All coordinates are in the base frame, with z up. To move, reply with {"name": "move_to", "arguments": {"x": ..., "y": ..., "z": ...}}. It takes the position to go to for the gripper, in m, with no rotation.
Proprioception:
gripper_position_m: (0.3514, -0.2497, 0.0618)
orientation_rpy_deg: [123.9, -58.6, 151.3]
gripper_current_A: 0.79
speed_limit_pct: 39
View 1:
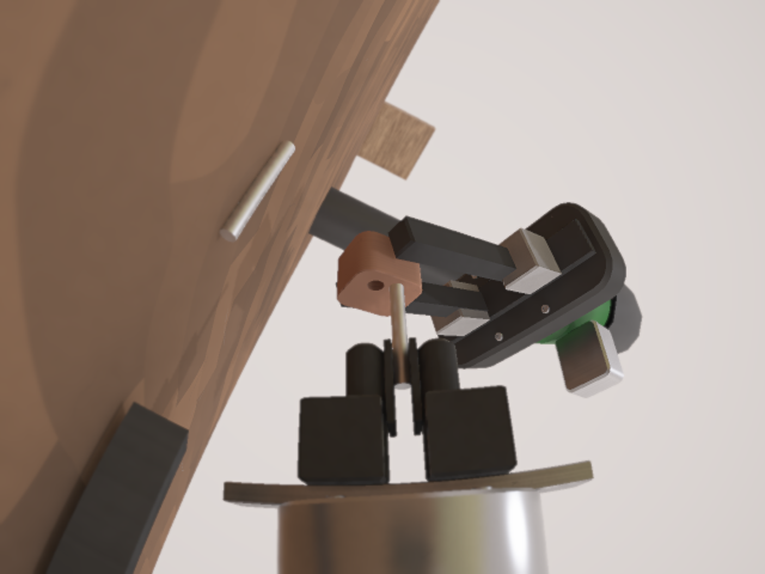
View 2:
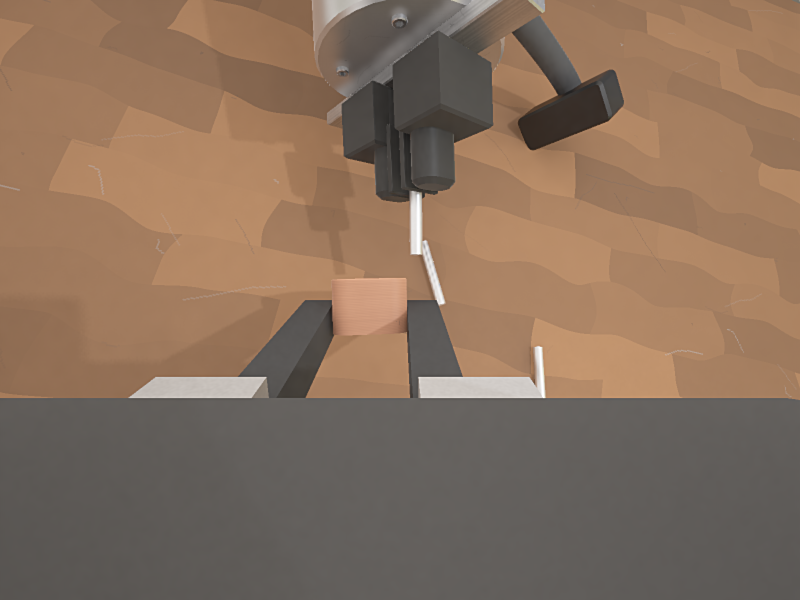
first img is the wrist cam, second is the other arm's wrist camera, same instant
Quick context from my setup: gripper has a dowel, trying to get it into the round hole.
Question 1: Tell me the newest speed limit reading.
39%
